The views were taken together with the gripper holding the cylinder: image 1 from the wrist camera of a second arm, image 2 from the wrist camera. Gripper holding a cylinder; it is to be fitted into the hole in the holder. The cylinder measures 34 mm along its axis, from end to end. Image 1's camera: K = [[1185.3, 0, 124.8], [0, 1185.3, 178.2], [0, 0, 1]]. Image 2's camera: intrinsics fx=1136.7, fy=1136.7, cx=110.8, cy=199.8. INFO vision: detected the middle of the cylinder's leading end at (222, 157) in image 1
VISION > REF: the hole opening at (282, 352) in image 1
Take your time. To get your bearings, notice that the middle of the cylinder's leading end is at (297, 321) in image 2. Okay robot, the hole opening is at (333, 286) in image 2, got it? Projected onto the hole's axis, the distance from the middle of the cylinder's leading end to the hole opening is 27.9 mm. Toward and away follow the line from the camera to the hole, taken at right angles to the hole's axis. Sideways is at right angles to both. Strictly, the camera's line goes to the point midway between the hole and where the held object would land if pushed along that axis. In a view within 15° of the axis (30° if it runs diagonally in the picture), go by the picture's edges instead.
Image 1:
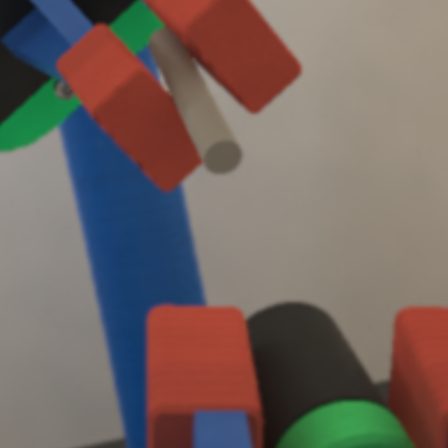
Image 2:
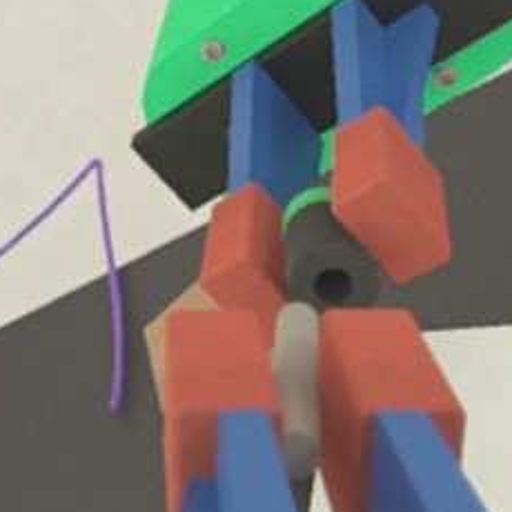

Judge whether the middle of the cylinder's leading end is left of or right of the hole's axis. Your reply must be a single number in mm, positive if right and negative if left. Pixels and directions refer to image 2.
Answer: -5.4
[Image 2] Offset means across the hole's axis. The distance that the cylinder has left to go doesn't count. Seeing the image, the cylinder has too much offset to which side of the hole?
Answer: The left
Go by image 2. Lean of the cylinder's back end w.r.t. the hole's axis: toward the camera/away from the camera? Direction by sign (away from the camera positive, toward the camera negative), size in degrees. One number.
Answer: -6
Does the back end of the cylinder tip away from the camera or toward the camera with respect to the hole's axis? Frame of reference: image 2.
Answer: Toward
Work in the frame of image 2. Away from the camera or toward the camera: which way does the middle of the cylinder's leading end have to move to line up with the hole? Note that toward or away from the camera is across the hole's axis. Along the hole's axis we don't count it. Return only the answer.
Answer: Away
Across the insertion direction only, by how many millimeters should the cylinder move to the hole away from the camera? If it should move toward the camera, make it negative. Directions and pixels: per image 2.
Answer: +9.6 mm
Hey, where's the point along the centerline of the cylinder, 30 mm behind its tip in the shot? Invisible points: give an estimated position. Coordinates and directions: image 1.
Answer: (170, 54)
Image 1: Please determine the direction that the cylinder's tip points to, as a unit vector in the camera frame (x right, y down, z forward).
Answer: [0.19, 0.53, -0.83]
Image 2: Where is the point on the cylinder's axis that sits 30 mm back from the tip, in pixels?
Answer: (294, 436)
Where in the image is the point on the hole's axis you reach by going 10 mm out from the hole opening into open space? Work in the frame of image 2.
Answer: (339, 317)
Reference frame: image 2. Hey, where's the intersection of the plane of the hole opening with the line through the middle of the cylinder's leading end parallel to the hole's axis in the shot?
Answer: (288, 232)
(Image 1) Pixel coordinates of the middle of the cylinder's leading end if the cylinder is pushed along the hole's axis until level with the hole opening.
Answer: (289, 266)
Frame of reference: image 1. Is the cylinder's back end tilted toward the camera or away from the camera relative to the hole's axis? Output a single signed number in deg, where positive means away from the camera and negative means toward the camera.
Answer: -6
